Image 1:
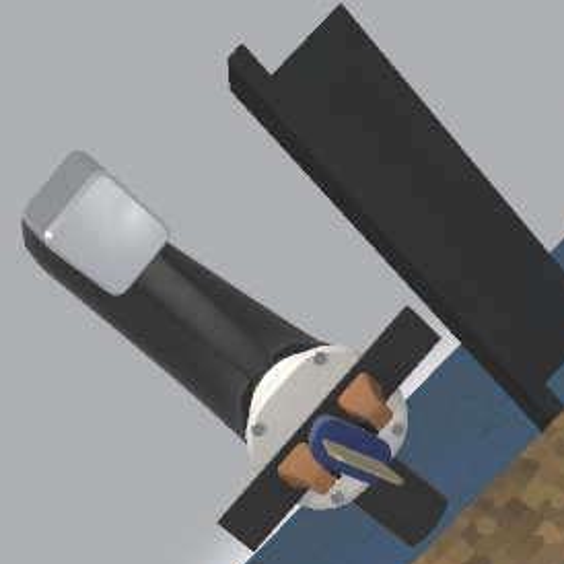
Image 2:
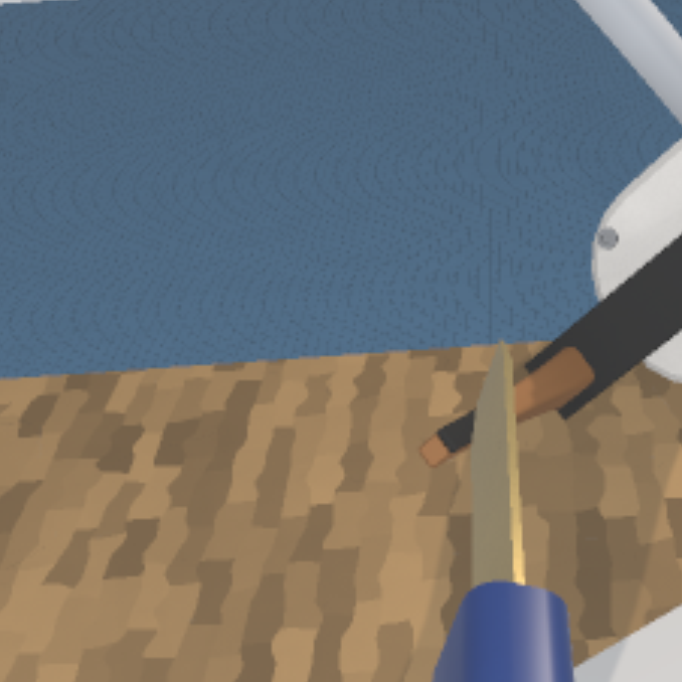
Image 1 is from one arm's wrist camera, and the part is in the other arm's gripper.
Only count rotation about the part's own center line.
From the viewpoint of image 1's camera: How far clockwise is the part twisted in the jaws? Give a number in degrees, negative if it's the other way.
-19
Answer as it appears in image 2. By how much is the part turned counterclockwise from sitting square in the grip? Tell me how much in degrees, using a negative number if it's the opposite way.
-19
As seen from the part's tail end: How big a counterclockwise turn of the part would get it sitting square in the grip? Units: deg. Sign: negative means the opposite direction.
19
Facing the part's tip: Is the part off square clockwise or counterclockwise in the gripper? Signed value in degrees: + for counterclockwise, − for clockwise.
19
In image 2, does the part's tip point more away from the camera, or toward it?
Away
